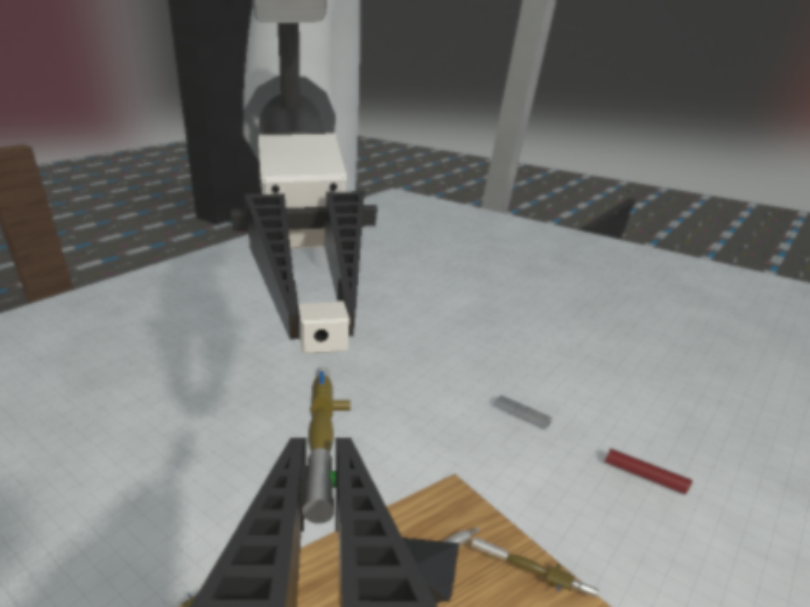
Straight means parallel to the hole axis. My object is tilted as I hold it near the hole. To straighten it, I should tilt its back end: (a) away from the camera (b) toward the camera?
a
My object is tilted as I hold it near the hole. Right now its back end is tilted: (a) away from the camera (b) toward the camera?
b
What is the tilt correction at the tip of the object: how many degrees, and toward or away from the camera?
9° toward the camera
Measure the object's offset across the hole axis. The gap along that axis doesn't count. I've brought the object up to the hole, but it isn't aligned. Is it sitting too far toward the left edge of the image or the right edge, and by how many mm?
The left edge, 2.8 mm
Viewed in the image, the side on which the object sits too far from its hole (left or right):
Left
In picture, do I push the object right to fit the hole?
Yes
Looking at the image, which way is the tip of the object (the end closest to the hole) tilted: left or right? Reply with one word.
right
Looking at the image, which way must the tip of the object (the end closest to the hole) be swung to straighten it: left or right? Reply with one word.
left
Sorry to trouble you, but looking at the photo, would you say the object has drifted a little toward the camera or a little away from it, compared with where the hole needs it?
away
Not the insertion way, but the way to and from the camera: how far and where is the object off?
6.8 mm too far from the camera
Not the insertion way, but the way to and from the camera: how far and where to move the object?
6.8 mm closer to the camera
